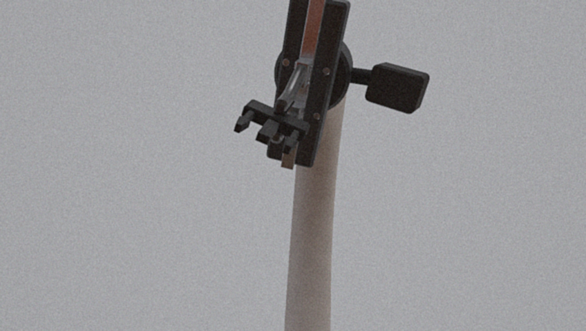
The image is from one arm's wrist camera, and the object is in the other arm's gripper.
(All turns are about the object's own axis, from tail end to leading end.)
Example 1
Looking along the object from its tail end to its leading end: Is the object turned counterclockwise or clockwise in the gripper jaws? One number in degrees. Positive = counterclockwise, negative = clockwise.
11
